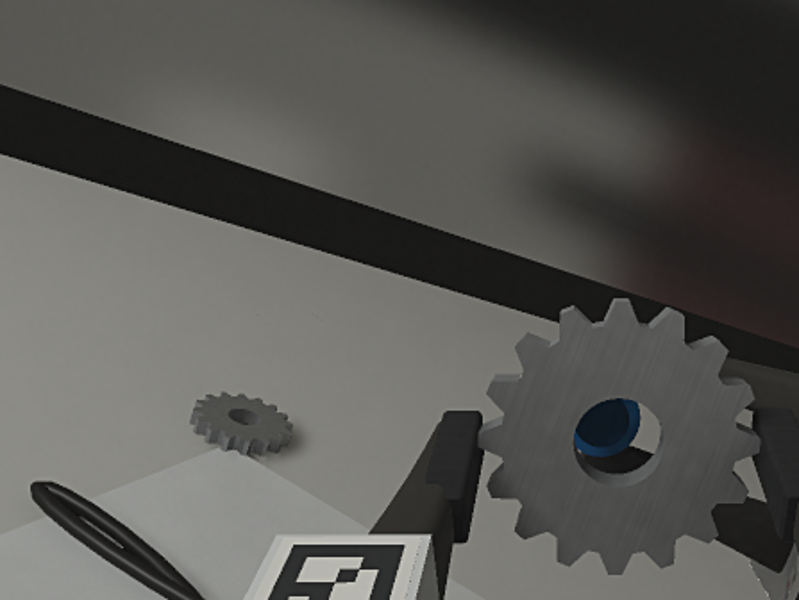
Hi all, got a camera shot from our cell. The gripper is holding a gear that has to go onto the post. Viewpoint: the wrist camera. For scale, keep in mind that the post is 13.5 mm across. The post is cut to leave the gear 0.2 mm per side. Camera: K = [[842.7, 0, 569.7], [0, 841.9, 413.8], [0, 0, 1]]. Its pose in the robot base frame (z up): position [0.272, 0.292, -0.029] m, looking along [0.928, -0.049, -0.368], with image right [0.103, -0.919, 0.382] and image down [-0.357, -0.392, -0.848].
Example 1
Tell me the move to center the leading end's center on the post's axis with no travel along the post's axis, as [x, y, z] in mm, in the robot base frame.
[0.0, 2.6, -0.1]
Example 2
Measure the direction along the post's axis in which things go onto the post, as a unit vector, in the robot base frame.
[0.98, 0.00, -0.22]
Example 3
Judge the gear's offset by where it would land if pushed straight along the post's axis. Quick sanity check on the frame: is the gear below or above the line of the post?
Below
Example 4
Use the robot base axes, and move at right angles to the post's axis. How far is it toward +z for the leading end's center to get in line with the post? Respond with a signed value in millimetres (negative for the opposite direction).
-0.1
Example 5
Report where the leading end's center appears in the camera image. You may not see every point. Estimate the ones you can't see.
(617, 432)
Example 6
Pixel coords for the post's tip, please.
(601, 420)
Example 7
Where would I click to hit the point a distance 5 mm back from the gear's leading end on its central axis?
(618, 439)
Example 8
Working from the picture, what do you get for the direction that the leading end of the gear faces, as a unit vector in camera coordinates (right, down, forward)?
[0.02, -0.21, 0.98]
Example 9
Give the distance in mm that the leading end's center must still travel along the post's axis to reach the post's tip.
Unclear when looking along the axis: probably 0 to 12 mm. A look from the side would settle it.
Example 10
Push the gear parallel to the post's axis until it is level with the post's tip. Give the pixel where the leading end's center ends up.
(615, 425)
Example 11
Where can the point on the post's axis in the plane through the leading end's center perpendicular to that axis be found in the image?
(602, 426)
